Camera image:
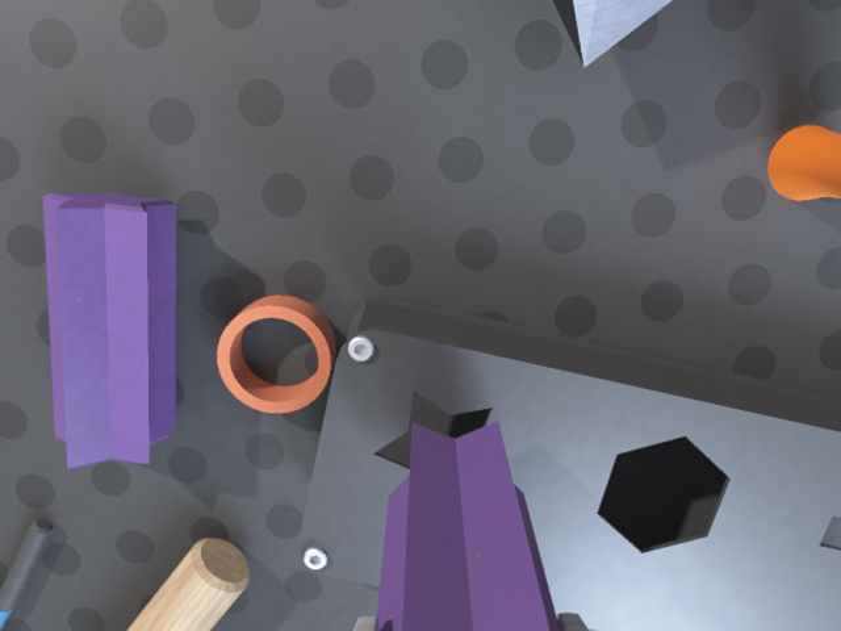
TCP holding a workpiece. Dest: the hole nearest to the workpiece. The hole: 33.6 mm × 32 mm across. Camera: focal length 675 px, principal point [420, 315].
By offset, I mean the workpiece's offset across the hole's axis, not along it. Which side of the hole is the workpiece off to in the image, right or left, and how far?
Right, 3 mm

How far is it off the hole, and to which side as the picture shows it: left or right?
3 mm to the right

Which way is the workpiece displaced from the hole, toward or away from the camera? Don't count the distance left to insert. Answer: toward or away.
away

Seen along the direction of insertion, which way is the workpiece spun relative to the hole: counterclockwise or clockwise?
It's spun counterclockwise.
